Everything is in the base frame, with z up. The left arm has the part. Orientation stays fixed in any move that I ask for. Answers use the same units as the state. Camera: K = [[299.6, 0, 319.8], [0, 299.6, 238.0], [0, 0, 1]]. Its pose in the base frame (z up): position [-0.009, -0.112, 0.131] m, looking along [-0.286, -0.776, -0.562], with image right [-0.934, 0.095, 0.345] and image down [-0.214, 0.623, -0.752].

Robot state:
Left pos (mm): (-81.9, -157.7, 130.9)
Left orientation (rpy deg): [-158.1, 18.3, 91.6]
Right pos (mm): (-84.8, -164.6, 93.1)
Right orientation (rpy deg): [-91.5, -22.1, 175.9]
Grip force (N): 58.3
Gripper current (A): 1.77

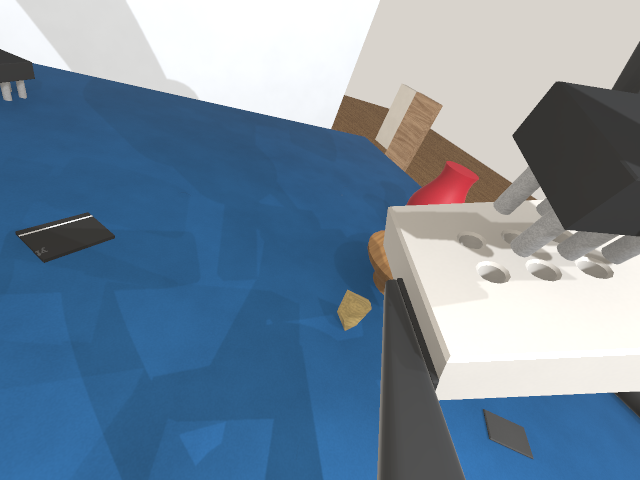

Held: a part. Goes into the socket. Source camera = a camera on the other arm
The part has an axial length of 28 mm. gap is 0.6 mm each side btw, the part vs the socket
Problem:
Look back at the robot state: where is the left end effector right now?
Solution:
(-81.9, -157.7, 130.9)
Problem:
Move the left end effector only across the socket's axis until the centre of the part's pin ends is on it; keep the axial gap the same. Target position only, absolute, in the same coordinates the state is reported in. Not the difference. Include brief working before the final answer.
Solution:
Now at (-81.9, -157.7, 130.9)
Move by (4.7, 1.0, -1.9)
x: -81.9 + 4.7 = -77.2
y: -157.7 + 1.0 = -156.7
z: 130.9 - 1.9 = 129.0
Answer: (-77.2, -156.7, 129.0)
